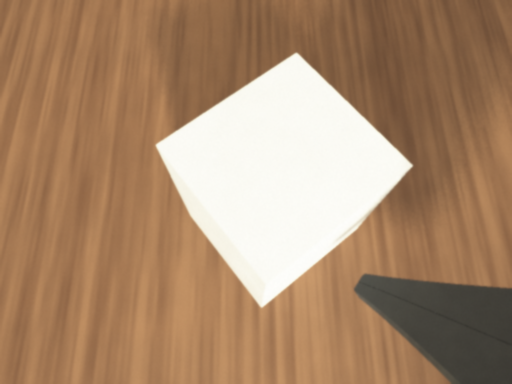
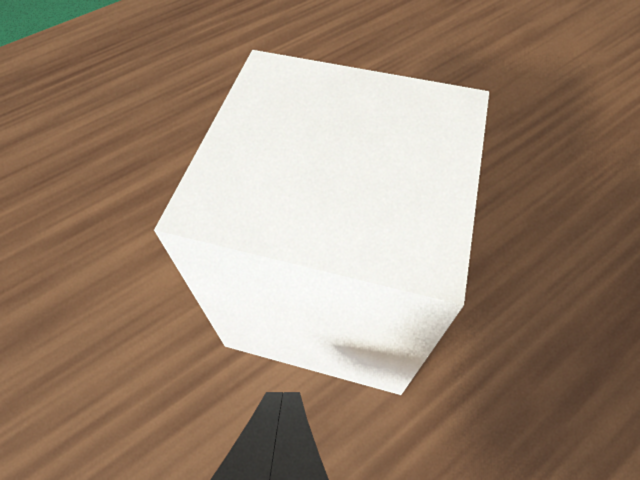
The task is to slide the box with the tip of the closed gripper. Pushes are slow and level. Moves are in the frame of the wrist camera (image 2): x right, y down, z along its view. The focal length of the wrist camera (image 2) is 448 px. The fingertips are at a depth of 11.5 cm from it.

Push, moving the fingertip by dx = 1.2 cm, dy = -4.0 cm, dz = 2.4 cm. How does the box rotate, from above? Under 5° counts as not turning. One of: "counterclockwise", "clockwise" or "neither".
neither
